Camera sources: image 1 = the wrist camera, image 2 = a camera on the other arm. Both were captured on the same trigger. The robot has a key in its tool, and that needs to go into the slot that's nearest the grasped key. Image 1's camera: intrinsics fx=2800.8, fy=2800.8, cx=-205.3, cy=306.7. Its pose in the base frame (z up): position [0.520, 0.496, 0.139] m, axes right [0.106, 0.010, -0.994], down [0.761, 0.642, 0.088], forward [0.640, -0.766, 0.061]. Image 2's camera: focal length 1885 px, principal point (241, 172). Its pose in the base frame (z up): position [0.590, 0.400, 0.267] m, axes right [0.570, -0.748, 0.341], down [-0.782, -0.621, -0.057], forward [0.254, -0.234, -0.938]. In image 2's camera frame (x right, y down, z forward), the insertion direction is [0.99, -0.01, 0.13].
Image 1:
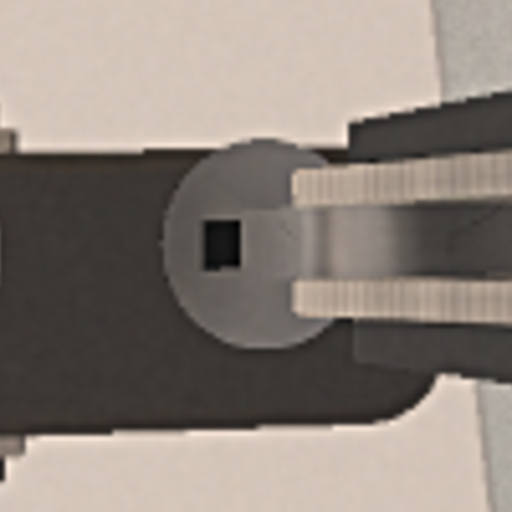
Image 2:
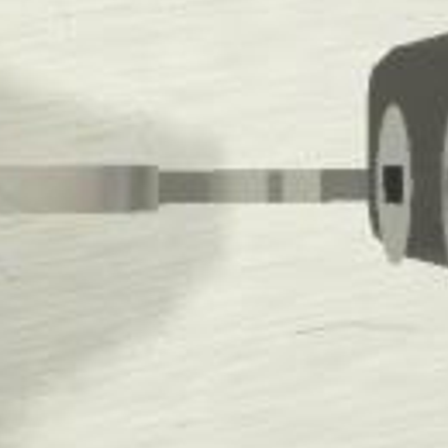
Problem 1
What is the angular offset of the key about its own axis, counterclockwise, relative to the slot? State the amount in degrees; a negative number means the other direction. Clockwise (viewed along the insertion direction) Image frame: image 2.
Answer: 0.0
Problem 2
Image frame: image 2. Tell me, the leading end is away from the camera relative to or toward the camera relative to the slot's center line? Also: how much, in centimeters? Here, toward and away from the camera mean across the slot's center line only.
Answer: 0.00 cm
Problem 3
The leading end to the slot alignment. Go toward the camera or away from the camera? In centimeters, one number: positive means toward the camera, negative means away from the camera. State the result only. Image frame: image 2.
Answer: 0.00
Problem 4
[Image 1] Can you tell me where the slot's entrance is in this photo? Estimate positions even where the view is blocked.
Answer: (264, 243)
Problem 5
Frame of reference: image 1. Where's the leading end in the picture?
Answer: (276, 243)
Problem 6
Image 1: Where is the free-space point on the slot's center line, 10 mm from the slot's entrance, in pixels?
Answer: (315, 242)
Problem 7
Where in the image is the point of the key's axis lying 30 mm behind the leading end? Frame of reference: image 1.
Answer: (456, 239)
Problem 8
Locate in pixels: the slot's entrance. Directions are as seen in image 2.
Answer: (393, 184)
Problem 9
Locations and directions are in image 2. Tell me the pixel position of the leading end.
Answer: (366, 185)
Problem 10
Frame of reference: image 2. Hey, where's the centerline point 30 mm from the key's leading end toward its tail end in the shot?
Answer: (15, 188)
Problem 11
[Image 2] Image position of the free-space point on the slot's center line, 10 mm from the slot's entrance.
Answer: (279, 185)
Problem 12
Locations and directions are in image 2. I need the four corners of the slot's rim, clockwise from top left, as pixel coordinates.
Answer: (383, 165), (404, 166), (404, 205), (384, 202)
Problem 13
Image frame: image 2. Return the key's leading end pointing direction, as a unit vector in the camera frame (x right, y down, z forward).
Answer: [0.99, -0.01, 0.13]
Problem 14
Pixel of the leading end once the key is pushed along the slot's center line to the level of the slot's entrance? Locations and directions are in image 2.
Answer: (393, 184)
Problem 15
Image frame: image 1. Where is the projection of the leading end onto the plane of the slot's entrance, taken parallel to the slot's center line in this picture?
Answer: (264, 243)
